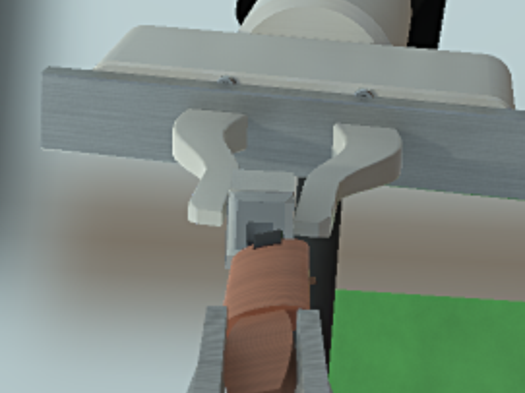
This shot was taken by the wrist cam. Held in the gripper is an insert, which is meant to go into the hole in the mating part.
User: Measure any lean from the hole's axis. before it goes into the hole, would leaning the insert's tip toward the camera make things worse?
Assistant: no
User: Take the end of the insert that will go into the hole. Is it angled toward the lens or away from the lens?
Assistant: Away from the lens
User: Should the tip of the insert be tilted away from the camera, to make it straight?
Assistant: No
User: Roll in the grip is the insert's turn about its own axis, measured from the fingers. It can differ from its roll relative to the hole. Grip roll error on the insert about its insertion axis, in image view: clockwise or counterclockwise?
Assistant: counterclockwise
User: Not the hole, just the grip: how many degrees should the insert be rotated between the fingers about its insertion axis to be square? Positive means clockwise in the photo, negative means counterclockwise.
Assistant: 13°
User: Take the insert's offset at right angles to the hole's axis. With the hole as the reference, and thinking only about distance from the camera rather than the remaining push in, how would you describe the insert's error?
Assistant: Closer to the camera than the target
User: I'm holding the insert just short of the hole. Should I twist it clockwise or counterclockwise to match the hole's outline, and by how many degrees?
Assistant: Clockwise, 13 degrees.
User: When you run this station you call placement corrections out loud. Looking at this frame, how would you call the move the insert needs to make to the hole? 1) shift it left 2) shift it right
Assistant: 1
